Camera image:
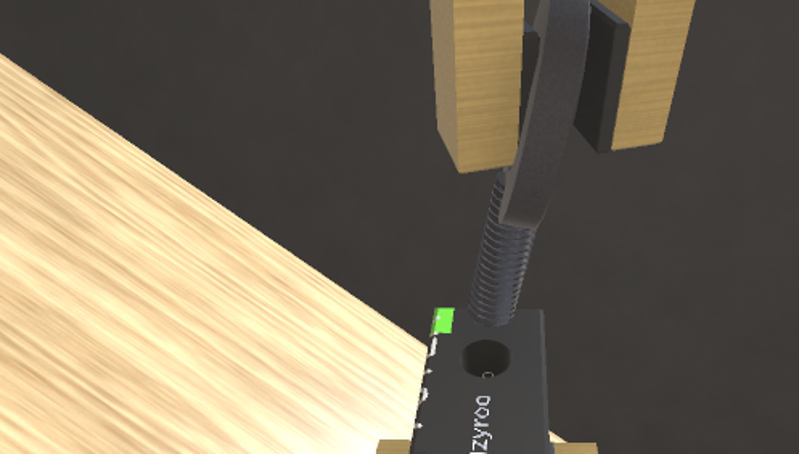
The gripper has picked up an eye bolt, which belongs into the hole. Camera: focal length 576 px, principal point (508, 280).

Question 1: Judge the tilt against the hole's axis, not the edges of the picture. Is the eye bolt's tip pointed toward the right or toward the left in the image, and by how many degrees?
Toward the left, 12°
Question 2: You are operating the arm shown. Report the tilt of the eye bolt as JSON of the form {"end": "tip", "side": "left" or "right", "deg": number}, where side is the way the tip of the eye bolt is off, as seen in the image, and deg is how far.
{"end": "tip", "side": "left", "deg": 12}
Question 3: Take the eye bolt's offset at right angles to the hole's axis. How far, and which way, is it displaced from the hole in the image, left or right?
0.8 mm right
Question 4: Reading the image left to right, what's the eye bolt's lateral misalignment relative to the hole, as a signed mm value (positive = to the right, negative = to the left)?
+0.8 mm
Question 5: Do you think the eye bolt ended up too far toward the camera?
No
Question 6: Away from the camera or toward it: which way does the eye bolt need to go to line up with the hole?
toward
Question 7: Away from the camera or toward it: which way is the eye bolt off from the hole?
away
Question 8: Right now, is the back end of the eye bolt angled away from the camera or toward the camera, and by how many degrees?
Away from the camera, 4 degrees
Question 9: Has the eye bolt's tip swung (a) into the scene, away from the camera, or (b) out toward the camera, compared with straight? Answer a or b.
b
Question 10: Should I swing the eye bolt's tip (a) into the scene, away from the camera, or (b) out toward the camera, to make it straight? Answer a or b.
a
